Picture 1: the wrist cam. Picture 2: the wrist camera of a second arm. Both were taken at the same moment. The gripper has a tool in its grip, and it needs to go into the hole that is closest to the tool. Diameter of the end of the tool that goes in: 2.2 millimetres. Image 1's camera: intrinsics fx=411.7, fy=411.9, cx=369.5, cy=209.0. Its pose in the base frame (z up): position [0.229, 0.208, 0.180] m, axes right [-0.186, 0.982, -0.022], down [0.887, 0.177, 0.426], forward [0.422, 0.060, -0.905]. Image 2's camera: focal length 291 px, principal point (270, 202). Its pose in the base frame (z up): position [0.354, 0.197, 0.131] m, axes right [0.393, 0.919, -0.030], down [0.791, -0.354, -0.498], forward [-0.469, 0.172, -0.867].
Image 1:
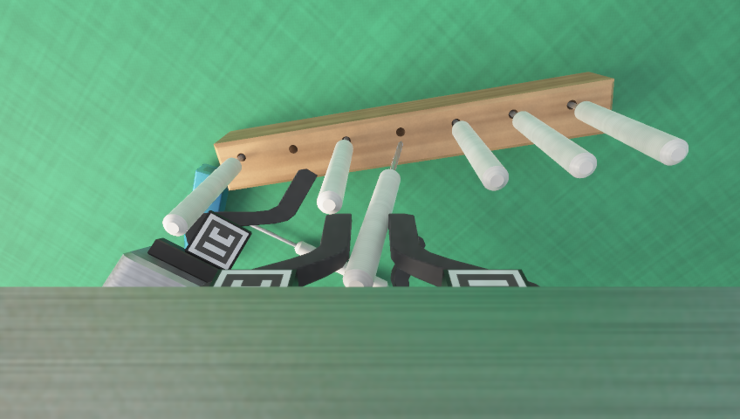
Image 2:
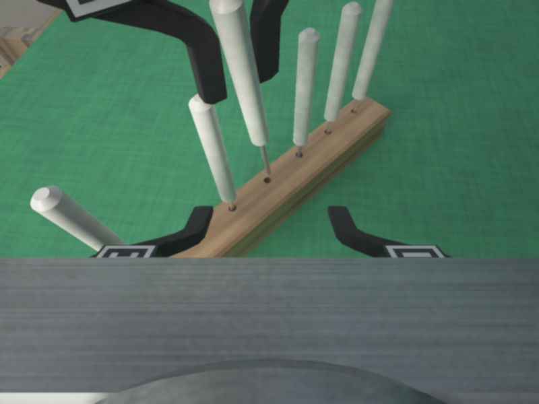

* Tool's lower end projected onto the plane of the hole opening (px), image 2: (270, 182)
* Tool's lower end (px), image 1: (401, 141)
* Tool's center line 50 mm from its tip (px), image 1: (383, 200)
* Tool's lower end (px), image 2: (269, 175)
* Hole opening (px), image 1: (400, 132)
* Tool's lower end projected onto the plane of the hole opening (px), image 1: (400, 137)
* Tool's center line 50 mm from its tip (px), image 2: (254, 113)

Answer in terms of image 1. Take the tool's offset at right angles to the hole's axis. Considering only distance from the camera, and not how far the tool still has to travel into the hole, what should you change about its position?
Move it closer to the camera

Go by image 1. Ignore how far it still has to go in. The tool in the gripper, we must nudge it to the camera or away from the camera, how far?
To the camera, 2.1 mm.

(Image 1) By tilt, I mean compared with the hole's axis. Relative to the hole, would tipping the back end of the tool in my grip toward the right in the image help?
Yes

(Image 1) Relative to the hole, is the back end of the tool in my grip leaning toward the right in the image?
No
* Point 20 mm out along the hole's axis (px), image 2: (265, 155)
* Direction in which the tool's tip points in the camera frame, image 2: [0.10, 0.33, 0.94]
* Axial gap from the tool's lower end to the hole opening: 6.9 mm
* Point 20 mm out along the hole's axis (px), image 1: (402, 145)
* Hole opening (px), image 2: (267, 180)

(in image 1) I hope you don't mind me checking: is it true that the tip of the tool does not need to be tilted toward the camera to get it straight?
Yes
